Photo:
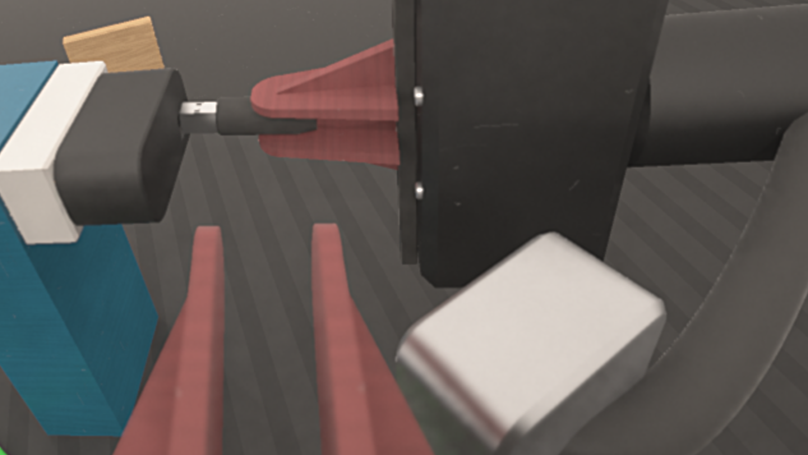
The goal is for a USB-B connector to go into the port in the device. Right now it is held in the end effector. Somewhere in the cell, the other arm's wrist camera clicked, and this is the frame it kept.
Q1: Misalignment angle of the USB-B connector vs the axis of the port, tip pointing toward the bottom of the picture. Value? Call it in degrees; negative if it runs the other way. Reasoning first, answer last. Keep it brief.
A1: Tip at [182, 117]
20 mm back along its center line: [243, 116]
If it were straight, that would be at [243, 113]
The difference has a component of 2.9 px toward the bottom of the picture
At about 3.14 px/mm, that's 2.9 / 3.14 = 0.9 mm
Its back end leans asin(0.9 / 20) = 3° that way, so its tip points toward the top of the picture
Answer: -3
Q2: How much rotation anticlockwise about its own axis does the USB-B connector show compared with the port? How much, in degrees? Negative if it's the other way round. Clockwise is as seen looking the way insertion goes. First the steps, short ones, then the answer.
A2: Across its tip, its midline runs from [180, 108] to [184, 126]
Matched to the port, that would run from [180, 108] to [184, 126]
So it's rolled about 0°
Answer: 0
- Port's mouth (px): [182, 121]
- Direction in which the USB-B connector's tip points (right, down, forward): [-0.99, 0.01, 0.12]
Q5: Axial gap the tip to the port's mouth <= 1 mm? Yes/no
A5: Yes
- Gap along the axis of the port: 0.4 mm
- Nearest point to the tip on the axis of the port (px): [183, 121]
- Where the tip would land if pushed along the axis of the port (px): [181, 117]
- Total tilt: 3°
